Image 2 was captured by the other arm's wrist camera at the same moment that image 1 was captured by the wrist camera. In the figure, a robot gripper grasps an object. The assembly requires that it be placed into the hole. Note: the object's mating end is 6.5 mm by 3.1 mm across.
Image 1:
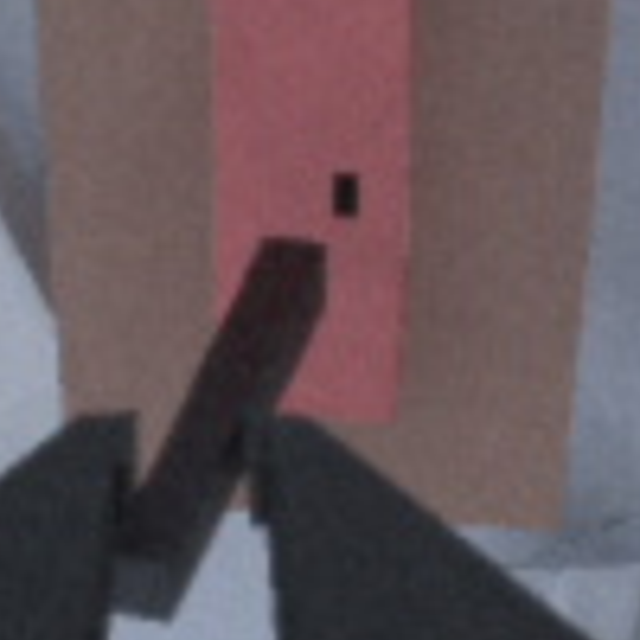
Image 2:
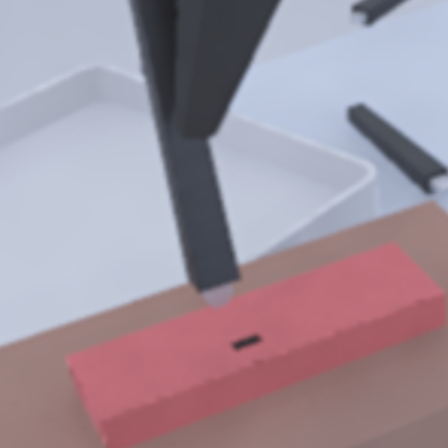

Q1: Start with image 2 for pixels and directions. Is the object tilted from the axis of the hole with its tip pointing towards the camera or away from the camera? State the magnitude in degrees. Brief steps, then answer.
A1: Tip at (220, 305)
50 mm back along its center line: (172, 88)
If it were straight, that would be at (179, 99)
The difference has a component of 14.0 px away from the camera
At about 2.28 px/mm, that's 14.0 / 2.28 = 6.1 mm
Its back end leans asin(6.1 / 50) = 7° that way, so its tip points towards the camera
Answer: 7° towards
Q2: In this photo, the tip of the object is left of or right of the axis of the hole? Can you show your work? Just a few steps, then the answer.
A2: Tip at (220, 305), hole at (246, 342)
Gap along the axis ≈ 9.0 mm
Pushed straight in, it lands at (226, 336)
Its miss has a component of 19.2 px left
Scale that way ≈ 4.47 px/mm
Offset = 19.2 / 4.47 = 4.3 mm
Answer: left
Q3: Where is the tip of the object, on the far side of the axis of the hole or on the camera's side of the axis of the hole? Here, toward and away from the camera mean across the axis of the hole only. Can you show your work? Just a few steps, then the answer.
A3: Image 2: tip at (220, 305), hole at (246, 342)
Image 1: tip at (305, 248), hole at (346, 196)
Let g be the gap along the axis, d the offset away from image 2's camera, and s the offset to the right in image 2
s ≈ -4.3 mm
In image 2 it looks 9.1 mm out along the axis: 0.79 g + 0.61 d + 0.01 s = 9.1
In image 1 it looks -3.9 mm across the axis (right is positive): -0.99 d + 0.14 s = -3.9
Solving: g = 9.0 mm, d = 3.3 mm
Answer: far side
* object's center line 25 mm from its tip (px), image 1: (256, 350)
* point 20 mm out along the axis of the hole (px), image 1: (332, 273)
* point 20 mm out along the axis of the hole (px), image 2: (233, 269)
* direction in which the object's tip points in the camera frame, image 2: [0.08, 0.83, 0.56]
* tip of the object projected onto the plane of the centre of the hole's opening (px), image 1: (313, 215)
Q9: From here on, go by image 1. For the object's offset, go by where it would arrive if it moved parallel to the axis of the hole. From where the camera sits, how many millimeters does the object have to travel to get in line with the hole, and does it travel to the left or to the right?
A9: 3.9 mm, to the right
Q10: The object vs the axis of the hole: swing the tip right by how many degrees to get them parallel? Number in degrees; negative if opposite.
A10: -7
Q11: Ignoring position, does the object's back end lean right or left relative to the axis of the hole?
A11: left
